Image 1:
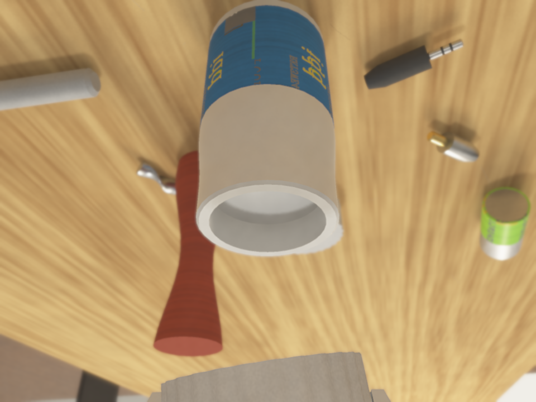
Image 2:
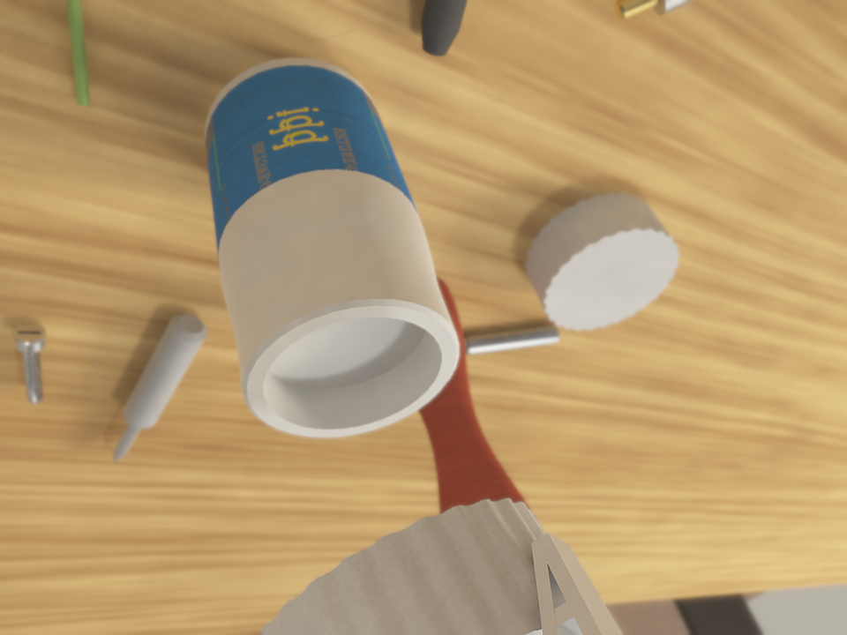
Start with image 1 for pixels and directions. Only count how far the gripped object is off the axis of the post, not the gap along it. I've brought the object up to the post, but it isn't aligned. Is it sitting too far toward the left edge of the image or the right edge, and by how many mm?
The left edge, 1.6 mm

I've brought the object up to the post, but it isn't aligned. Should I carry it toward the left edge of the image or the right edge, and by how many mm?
The right edge, 1.6 mm

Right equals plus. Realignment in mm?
1.6 mm

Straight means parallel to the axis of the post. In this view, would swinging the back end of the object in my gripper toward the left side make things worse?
No

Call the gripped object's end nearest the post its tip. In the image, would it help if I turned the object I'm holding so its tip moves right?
Yes

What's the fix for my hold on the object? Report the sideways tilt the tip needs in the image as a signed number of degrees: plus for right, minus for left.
8°

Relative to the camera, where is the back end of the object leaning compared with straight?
Away from the camera

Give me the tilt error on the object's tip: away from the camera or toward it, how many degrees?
Toward the camera, 9°

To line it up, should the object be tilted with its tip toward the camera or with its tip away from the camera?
Tilt it 9° with its tip away from the camera.
